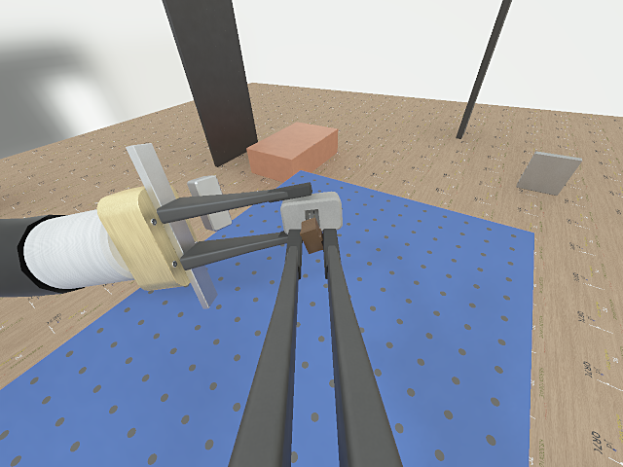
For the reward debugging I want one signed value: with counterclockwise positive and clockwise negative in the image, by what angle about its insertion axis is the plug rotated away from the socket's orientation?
14°
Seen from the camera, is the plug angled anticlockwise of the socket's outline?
Yes
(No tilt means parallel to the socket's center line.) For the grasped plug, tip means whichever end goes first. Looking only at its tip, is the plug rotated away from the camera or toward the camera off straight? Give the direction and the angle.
Toward the camera, 5°
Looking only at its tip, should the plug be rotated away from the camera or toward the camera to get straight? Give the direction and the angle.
Away from the camera, 5°
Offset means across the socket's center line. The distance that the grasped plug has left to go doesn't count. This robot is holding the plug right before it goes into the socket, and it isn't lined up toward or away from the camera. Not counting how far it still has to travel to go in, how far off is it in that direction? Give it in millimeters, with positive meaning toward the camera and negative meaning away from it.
+1.9 mm
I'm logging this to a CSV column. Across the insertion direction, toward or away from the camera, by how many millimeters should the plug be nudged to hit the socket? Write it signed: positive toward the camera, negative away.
-1.9
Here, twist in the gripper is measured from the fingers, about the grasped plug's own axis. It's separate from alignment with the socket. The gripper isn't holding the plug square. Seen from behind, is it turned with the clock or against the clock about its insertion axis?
It's turned against the clock.
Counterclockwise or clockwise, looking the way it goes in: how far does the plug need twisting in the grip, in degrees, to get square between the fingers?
clockwise, 20 degrees
